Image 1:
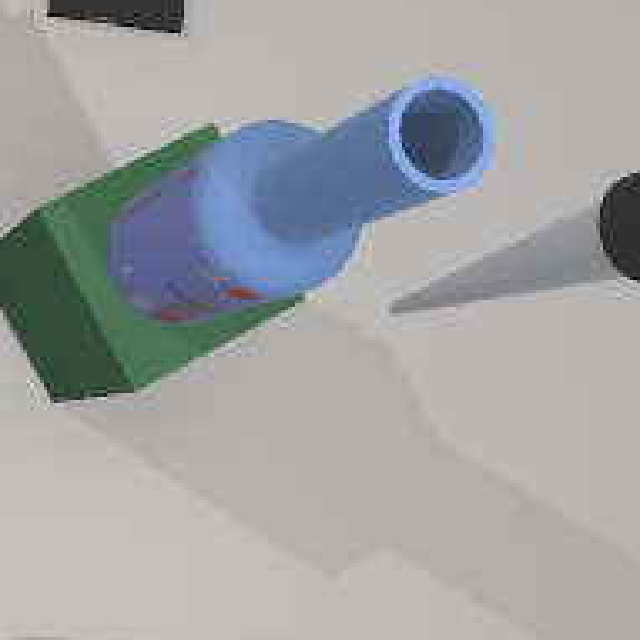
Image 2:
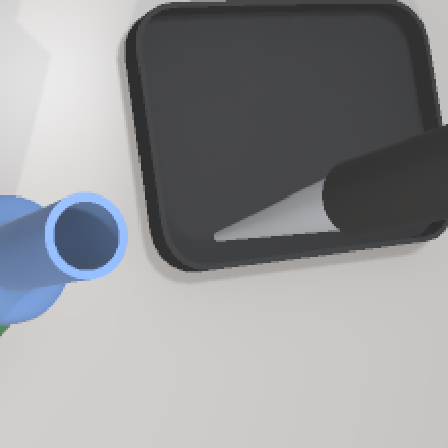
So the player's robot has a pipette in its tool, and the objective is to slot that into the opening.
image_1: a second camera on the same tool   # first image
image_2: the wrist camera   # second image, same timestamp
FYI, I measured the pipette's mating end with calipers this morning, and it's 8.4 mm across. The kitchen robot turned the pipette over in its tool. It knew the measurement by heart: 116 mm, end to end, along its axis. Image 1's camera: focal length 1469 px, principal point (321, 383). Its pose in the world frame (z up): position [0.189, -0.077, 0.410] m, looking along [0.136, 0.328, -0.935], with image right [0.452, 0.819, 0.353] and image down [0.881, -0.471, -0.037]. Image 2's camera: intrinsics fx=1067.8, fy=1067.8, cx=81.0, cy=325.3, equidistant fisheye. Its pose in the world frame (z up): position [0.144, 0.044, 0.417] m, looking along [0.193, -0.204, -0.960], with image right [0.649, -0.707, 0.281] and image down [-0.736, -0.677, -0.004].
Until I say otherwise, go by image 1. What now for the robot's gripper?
Swing the pipette's back end 2° toward the bottom of the picture and 3° nearer to the camera, pivoting on its tip. Shift the pipette 20 mm toward the top of the picture and 15 mm further from the camera. Then push it straight in.
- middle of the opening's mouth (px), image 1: (441, 134)
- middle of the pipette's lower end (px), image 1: (393, 309)
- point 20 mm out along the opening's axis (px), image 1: (513, 102)
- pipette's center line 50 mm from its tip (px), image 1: (611, 239)
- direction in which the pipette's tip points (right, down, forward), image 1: [-0.38, 0.09, 0.92]
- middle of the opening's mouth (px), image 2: (86, 235)
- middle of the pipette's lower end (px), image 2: (217, 236)
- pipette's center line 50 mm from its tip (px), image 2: (338, 203)
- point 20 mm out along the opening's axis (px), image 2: (122, 225)
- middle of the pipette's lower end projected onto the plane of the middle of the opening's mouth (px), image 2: (215, 237)
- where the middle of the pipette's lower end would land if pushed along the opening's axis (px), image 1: (389, 309)
